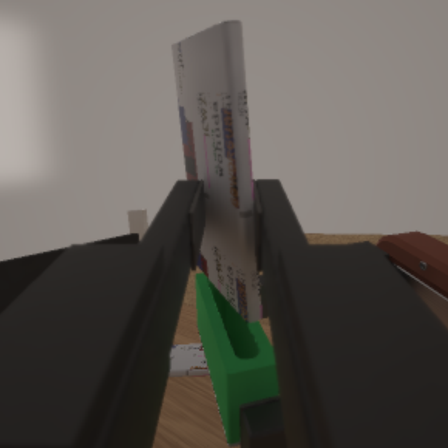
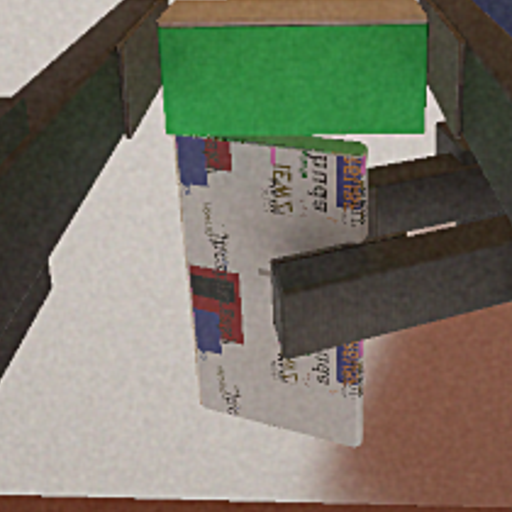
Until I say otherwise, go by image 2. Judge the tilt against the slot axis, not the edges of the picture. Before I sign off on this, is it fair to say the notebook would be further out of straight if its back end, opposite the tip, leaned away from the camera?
Yes
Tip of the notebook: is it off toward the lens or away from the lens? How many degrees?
Toward the lens, 4.0°
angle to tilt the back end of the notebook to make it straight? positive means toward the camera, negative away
+4.0°
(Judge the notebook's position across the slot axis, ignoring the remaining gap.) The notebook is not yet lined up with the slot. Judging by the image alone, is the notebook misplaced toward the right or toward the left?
Toward the left
